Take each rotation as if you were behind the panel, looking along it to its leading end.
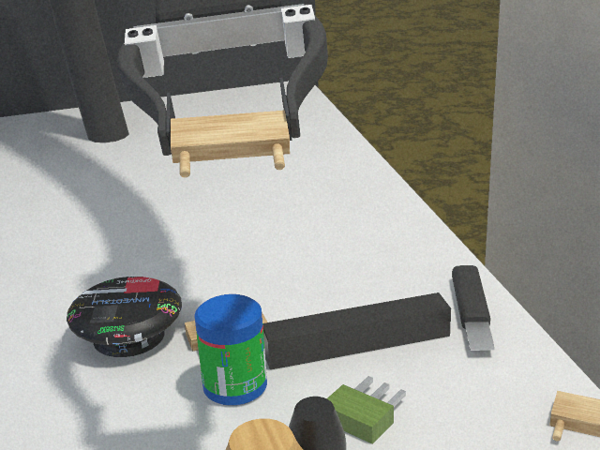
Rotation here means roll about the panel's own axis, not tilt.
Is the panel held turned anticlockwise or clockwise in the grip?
Anticlockwise
